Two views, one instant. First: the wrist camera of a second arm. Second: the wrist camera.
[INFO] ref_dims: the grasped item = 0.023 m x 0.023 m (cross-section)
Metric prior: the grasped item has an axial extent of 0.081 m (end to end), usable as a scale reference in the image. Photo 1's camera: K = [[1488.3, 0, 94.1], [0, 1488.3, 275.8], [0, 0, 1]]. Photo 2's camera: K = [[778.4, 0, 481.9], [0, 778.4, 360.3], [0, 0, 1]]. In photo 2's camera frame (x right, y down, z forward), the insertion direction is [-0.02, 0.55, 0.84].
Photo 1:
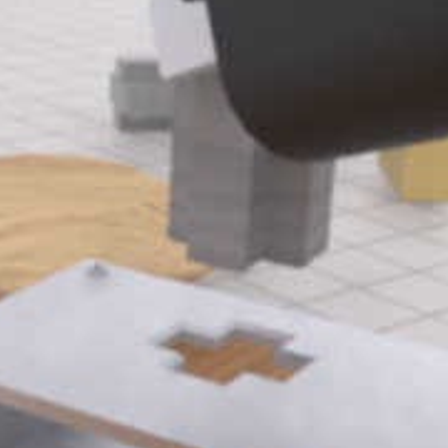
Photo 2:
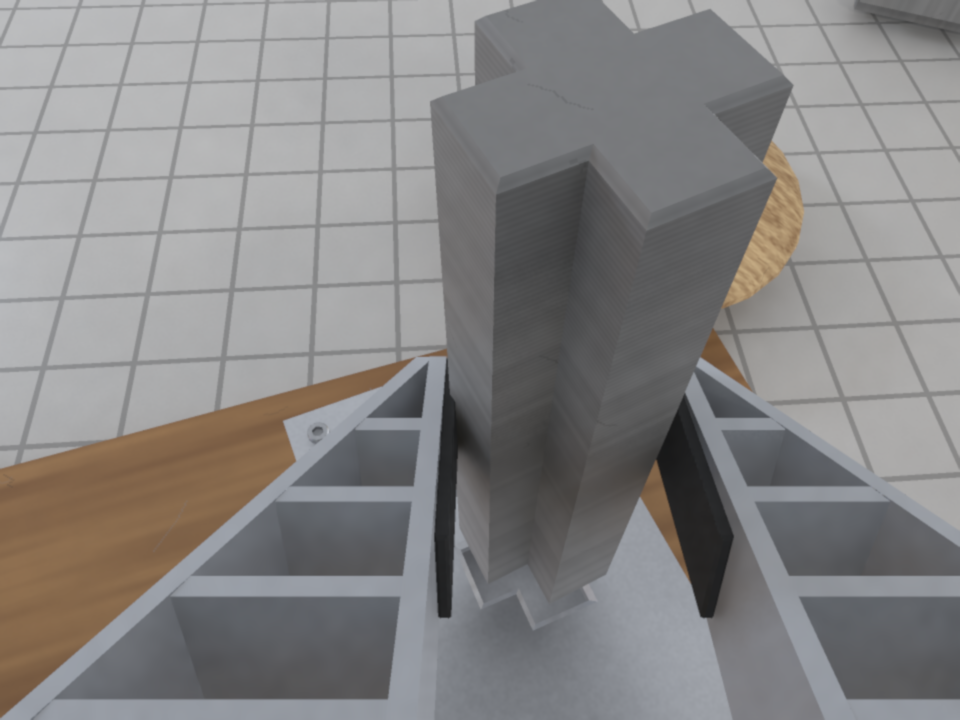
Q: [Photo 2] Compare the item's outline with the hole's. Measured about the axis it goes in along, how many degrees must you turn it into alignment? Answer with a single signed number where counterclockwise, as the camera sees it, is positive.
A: -3 degrees
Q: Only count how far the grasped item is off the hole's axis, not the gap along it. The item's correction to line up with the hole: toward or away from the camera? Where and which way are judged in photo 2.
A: Away
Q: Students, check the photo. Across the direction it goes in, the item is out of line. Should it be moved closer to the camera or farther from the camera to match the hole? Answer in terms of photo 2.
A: Farther
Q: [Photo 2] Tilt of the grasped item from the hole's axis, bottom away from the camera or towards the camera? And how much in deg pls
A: Away, 1°
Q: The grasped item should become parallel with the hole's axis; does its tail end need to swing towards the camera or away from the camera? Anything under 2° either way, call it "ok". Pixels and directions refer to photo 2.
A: ok
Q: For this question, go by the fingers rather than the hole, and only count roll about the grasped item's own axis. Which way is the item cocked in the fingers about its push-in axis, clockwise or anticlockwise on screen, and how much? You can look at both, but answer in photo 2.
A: anticlockwise, 27°
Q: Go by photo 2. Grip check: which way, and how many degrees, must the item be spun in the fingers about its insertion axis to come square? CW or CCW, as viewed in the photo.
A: CW 27°
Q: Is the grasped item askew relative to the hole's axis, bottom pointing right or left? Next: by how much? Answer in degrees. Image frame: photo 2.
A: Right, 1°
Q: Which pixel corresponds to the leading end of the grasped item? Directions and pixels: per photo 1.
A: (246, 247)
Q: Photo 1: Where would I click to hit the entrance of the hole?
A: (229, 350)
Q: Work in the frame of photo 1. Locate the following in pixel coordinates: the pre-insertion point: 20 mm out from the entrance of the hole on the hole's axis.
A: (238, 233)
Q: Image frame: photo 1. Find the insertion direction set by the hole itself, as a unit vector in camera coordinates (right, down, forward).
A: [-0.04, 0.94, 0.34]
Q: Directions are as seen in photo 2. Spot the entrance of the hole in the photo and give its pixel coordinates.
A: (533, 548)
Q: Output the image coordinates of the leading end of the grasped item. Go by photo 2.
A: (539, 524)
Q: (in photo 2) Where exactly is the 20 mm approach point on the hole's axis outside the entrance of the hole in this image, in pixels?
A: (543, 503)
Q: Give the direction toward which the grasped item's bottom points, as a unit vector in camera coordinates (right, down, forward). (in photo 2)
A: [0.00, 0.54, 0.84]
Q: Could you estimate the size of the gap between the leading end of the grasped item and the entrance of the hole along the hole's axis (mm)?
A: 18.6 mm
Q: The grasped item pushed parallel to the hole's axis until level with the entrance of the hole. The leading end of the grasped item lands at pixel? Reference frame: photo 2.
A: (530, 564)
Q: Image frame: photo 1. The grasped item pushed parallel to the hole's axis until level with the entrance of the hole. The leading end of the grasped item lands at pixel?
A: (237, 357)
